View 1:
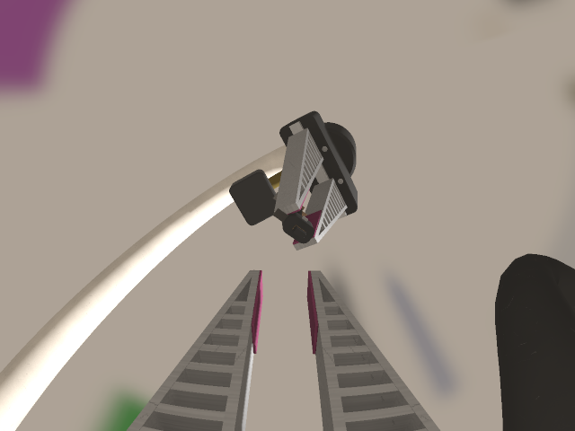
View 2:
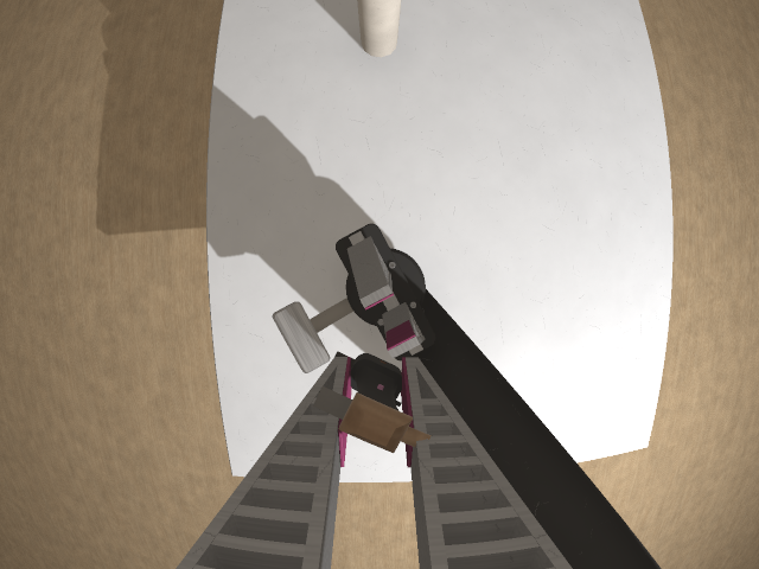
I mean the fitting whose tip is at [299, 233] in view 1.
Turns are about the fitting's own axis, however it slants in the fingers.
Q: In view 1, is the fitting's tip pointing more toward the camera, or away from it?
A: Toward
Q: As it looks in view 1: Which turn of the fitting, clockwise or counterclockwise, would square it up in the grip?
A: Clockwise
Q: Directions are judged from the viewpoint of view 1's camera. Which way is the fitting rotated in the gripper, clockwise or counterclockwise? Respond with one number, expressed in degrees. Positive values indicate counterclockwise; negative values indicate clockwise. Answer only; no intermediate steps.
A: 25
